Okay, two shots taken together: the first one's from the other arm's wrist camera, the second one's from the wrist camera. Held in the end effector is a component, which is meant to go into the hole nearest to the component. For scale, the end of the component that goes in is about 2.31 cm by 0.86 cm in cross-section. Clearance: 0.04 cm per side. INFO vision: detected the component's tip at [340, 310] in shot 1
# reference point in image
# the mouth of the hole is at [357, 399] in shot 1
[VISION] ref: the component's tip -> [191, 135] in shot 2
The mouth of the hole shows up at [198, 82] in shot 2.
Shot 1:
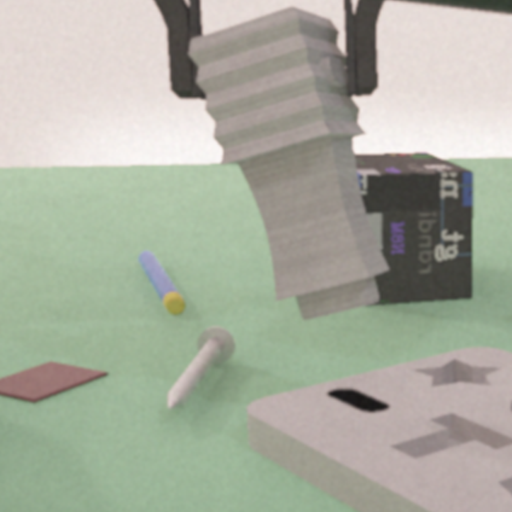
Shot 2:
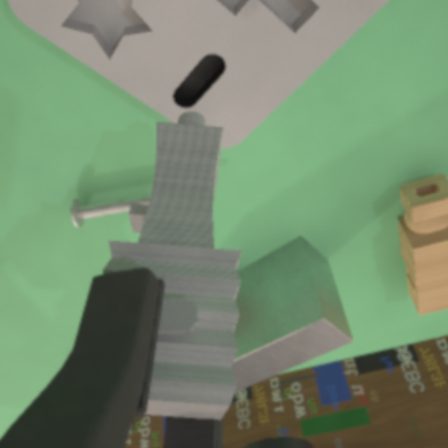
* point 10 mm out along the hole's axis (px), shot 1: [357, 365]
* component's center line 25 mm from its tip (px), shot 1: [316, 223]
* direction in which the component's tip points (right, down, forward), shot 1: [0.26, 0.96, 0.09]
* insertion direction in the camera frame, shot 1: [0.00, 0.97, 0.25]
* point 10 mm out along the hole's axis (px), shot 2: [199, 96]
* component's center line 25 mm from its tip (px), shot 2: [184, 203]
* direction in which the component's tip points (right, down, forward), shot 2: [0.06, -0.86, 0.50]
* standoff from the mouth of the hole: 24.7 mm
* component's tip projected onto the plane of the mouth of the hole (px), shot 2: [190, 95]
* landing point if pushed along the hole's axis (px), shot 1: [343, 395]
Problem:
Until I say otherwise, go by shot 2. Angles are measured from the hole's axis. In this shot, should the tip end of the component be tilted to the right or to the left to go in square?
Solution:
It should be tilted to the left.
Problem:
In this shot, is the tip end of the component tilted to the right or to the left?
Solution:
It's tilted to the right.
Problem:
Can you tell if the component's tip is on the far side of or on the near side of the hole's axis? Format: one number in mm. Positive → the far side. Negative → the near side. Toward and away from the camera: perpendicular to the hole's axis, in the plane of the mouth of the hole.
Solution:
+5.1
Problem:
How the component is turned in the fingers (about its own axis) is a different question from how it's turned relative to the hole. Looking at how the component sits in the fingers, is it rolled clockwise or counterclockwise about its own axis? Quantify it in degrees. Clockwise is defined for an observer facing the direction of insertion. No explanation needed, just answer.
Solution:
21° clockwise
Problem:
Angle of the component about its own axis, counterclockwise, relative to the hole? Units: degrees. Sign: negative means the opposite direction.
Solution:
+38
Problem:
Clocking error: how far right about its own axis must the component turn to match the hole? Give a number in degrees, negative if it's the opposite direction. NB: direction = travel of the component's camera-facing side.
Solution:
+38
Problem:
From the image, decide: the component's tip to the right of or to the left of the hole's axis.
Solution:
left
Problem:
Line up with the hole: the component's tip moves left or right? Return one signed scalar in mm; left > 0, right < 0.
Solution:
-3.2
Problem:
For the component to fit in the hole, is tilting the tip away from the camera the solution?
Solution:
Yes
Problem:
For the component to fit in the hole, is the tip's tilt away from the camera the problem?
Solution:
No
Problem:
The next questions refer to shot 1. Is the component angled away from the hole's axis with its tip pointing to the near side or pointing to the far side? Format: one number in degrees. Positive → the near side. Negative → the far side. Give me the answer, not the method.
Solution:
+11
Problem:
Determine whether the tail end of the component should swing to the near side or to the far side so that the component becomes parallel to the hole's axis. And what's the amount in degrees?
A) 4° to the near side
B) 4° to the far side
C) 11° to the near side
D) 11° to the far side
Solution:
C
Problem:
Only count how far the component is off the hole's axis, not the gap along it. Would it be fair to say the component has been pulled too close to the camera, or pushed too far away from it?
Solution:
pushed
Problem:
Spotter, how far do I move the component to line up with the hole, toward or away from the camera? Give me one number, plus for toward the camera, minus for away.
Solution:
+4.4 mm
